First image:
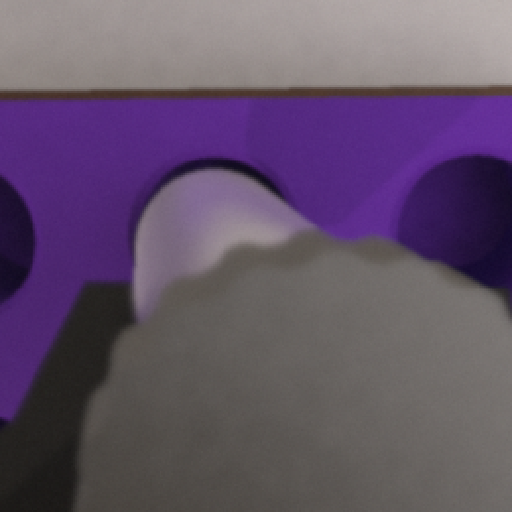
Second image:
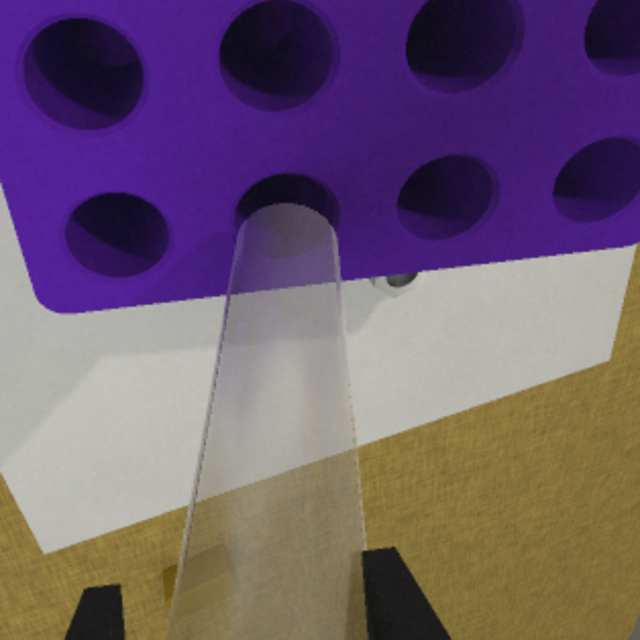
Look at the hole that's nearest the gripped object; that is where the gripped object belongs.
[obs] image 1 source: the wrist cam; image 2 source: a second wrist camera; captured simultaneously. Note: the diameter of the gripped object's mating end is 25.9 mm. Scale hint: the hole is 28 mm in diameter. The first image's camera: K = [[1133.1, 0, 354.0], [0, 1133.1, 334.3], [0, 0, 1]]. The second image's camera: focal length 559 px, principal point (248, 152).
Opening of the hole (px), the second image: (284, 220)

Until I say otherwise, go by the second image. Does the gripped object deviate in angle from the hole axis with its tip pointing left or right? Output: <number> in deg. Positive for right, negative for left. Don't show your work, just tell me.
10

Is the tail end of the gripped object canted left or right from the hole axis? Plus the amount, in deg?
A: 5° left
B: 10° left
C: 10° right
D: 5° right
B
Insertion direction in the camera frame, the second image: [-0.10, -0.43, 0.89]
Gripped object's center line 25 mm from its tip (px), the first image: (225, 270)

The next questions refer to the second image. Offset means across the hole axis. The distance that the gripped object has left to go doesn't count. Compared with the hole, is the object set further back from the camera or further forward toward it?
Further forward

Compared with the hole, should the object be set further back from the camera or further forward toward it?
Further back
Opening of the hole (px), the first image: (215, 236)
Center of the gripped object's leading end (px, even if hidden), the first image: (214, 247)
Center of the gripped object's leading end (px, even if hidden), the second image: (286, 243)
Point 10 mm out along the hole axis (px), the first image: (208, 243)
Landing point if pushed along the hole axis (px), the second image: (280, 219)
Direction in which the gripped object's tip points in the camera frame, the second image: [0.09, -0.44, 0.89]
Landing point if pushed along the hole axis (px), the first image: (222, 239)
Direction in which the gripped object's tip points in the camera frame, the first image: [-0.18, -0.20, 0.96]
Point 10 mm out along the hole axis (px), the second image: (290, 241)

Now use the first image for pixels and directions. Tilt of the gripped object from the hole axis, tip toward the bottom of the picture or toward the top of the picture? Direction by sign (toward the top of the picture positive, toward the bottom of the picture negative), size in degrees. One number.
0
